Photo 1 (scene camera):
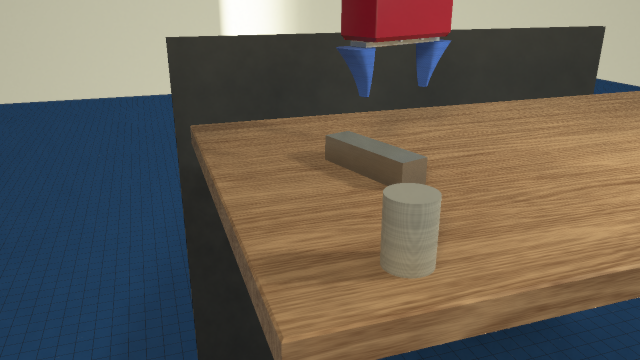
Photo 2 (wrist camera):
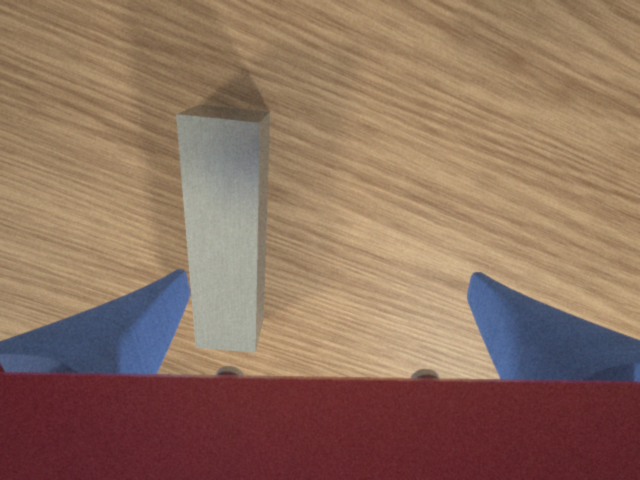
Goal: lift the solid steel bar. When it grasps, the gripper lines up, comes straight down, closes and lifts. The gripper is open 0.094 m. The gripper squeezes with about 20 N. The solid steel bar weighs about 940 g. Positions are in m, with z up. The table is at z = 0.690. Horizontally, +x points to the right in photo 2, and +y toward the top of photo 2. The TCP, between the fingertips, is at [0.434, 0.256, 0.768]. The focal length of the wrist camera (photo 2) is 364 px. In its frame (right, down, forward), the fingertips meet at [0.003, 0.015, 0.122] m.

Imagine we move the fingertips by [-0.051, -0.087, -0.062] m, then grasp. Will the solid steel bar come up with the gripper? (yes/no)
no

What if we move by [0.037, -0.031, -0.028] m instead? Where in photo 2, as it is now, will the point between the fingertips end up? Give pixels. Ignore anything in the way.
[410, 308]

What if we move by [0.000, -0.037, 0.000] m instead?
[326, 364]

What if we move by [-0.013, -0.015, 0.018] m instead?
[284, 357]

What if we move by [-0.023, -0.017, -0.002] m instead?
[263, 318]
